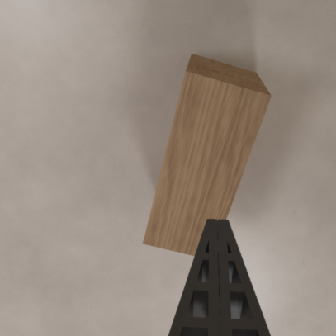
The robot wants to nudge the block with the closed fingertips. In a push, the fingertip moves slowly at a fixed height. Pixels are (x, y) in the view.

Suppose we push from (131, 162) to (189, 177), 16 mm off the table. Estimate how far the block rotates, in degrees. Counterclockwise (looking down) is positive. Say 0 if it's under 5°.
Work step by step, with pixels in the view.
In the view, it goes mostly right.
The center of mass is at (201, 155). Projected to the push's height, it's at (201, 145).
The push's line passes below the center of mass.
Pushing right, below the center of mass, turns it counterclockwise.
Answer: 30
